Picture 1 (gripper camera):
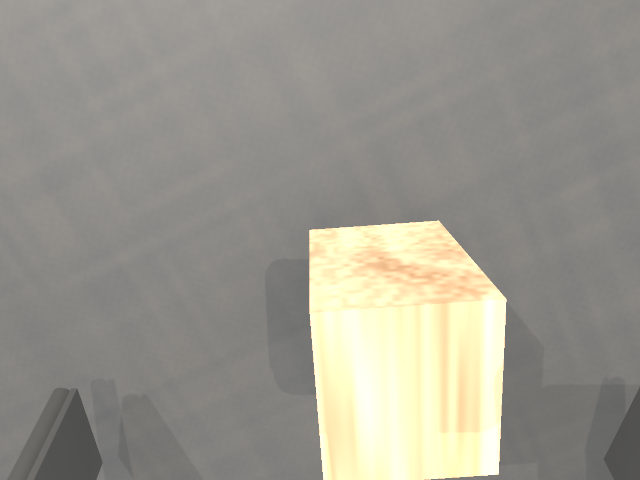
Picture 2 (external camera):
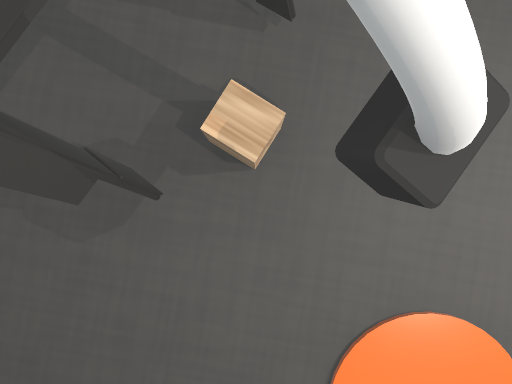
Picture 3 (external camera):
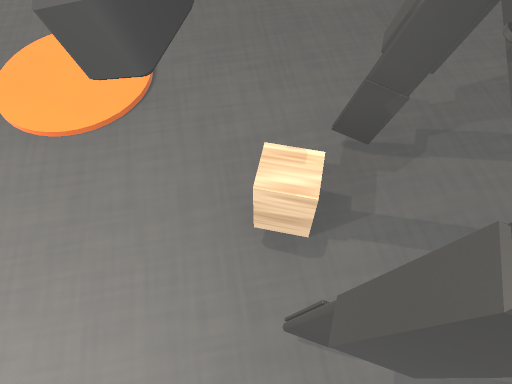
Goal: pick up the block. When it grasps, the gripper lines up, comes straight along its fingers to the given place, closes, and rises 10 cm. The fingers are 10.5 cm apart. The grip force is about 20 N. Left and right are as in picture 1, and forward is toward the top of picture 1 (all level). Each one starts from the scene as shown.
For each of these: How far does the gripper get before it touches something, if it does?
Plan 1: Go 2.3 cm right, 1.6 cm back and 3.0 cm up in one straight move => All the way
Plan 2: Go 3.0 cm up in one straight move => All the way
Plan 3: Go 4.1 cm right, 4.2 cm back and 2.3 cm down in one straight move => About 2.5 cm
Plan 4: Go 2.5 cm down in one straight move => About 1.0 cm
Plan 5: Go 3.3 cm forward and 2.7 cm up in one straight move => All the way
